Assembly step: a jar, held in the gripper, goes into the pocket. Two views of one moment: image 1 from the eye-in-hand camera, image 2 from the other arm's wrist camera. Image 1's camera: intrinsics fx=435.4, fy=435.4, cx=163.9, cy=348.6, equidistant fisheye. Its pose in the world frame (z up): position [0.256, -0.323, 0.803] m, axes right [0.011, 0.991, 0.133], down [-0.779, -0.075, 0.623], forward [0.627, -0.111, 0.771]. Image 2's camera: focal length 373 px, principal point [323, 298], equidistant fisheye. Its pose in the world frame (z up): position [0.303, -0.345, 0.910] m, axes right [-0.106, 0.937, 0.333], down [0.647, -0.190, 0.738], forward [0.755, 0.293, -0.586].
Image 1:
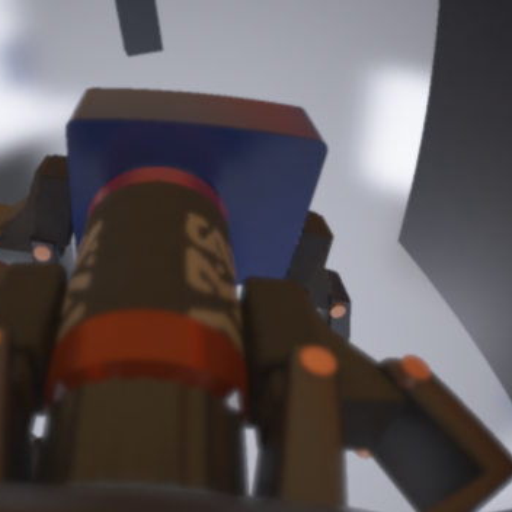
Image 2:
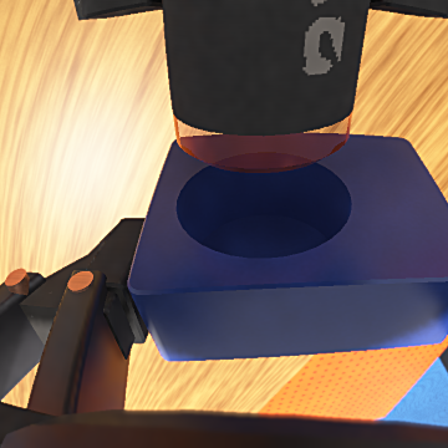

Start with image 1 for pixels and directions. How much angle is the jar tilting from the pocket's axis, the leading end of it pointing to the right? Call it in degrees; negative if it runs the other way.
0.3
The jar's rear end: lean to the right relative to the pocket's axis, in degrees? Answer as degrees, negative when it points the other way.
-0.3
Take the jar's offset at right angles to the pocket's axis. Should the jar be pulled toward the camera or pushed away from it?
pushed
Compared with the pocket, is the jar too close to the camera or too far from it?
Too close
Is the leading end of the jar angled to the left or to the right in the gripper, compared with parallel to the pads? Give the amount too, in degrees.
0.0°
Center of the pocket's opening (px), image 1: [158, 218]
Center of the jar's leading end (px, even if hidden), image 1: [158, 222]
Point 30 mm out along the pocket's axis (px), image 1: [153, 318]
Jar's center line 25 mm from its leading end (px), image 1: [152, 313]
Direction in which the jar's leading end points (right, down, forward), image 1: [0.03, -0.80, 0.60]
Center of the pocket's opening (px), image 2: [263, 195]
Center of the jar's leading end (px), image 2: [262, 134]
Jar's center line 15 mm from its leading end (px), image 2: [264, 48]
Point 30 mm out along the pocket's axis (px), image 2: [267, 14]
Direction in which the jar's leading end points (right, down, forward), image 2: [-0.09, 0.62, 0.78]
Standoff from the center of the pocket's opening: 9 mm
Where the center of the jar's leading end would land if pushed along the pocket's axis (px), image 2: [262, 177]
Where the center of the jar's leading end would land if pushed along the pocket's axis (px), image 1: [159, 198]
